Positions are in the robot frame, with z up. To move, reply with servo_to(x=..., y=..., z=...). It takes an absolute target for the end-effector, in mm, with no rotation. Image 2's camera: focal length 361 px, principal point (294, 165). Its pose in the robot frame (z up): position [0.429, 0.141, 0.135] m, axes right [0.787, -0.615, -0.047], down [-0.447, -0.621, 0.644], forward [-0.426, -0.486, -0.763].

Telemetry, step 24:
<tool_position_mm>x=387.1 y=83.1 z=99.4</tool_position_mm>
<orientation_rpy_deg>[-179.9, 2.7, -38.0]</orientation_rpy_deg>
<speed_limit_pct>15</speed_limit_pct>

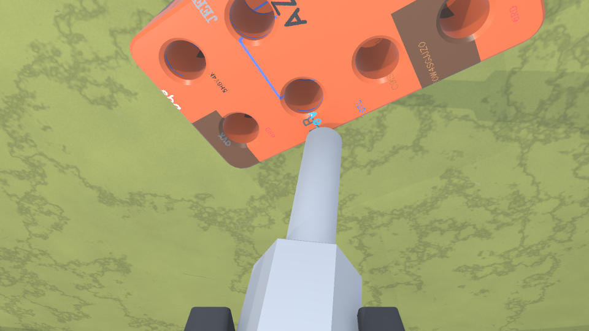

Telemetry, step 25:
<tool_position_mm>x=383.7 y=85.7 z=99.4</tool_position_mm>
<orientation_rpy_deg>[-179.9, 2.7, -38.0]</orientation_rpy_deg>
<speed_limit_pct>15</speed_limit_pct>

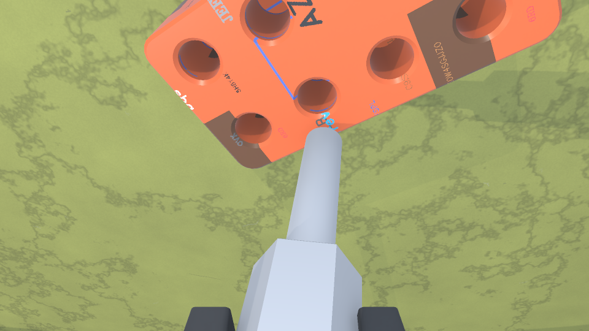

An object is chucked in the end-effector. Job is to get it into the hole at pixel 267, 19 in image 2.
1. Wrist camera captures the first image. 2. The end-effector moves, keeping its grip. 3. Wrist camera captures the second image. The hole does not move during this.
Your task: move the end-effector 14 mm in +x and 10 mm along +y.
servo_to(x=397.7, y=95.7, z=99.4)

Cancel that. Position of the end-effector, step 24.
x=387.1 y=83.1 z=99.4
